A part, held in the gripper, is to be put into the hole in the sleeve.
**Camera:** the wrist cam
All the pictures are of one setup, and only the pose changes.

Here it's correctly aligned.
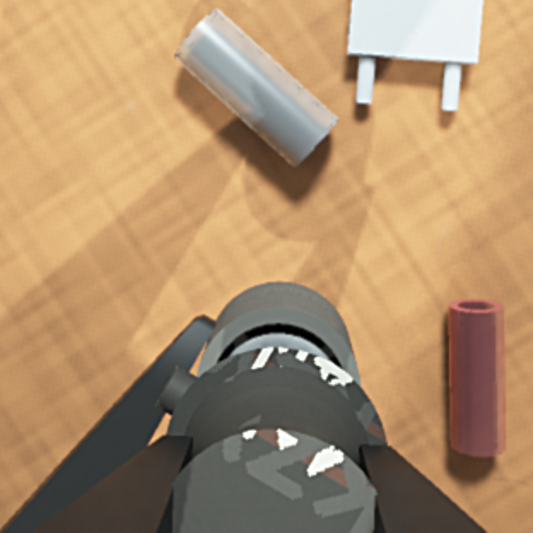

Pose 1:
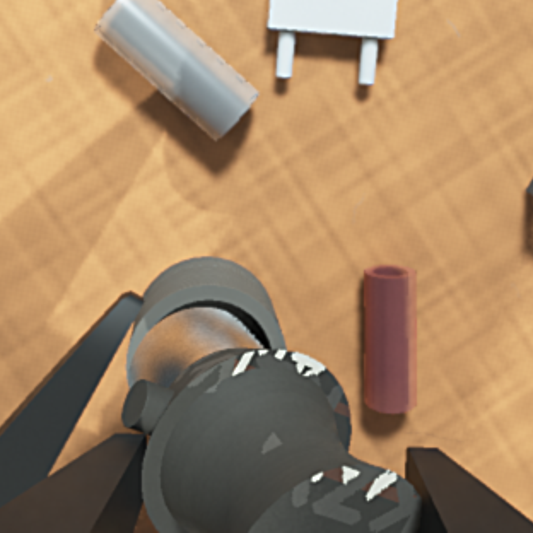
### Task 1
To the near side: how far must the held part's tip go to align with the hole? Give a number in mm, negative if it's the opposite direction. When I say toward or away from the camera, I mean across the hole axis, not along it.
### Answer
-4.2
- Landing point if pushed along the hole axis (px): [191, 347]

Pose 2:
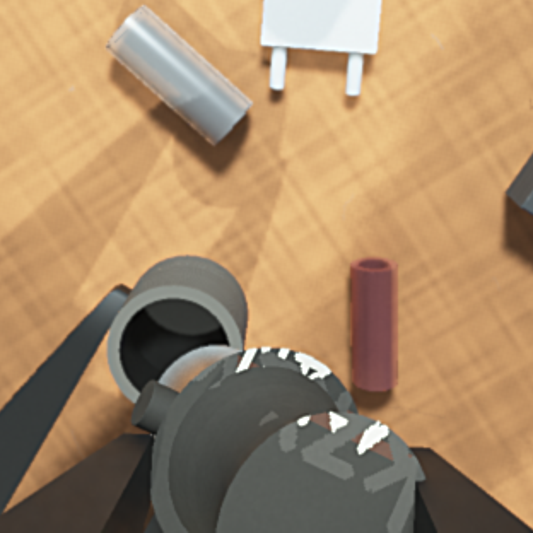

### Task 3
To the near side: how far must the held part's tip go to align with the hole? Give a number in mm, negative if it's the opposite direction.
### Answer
-9.1
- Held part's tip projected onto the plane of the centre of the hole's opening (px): [227, 332]

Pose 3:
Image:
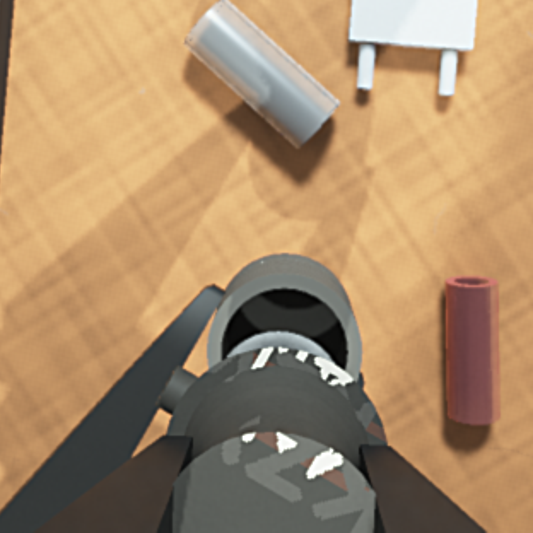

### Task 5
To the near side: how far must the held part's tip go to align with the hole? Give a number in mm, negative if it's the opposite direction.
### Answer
+4.6
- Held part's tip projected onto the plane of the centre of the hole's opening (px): [279, 371]

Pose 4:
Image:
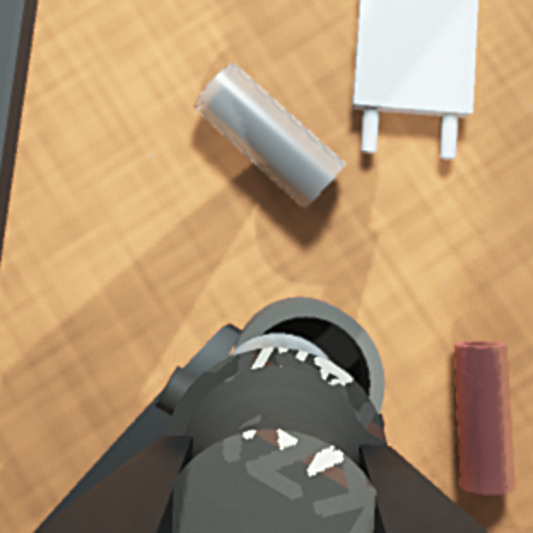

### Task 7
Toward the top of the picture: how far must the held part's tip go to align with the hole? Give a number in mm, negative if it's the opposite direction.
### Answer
+1.0
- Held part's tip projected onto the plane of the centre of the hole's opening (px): [276, 387]

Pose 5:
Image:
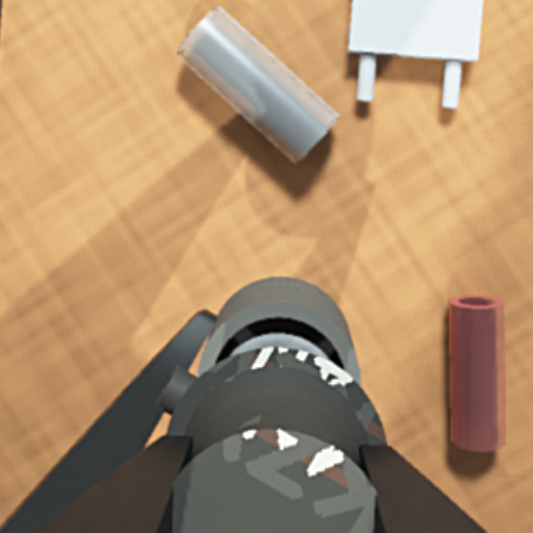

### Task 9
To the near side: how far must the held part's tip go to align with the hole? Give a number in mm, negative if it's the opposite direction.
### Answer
+0.9
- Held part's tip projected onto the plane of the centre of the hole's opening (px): [278, 388]

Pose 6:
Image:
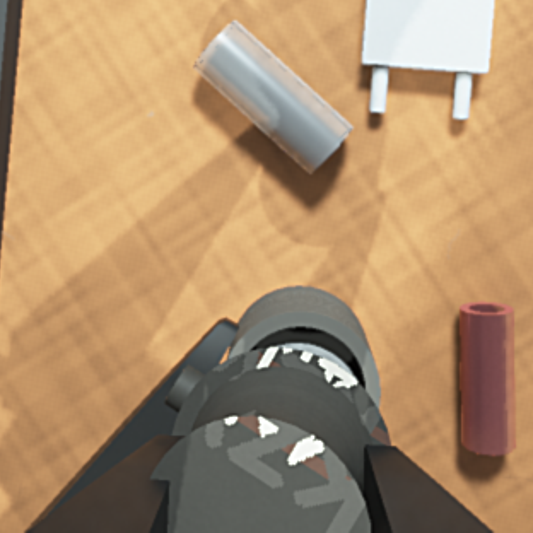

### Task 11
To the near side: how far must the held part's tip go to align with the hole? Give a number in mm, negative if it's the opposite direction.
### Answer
-0.4
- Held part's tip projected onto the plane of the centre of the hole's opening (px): [299, 389]

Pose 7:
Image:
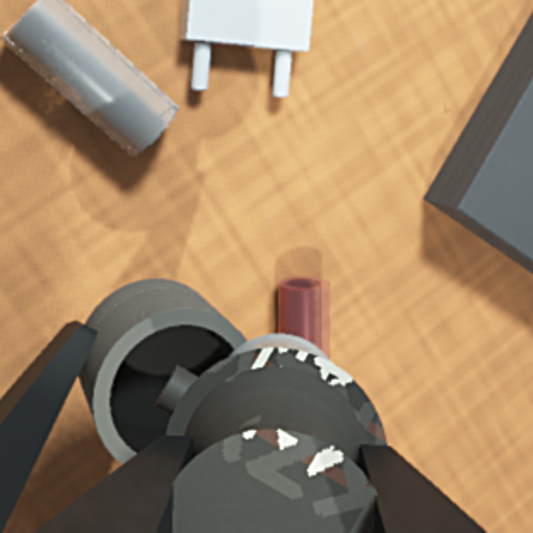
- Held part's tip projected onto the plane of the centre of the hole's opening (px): [268, 386]
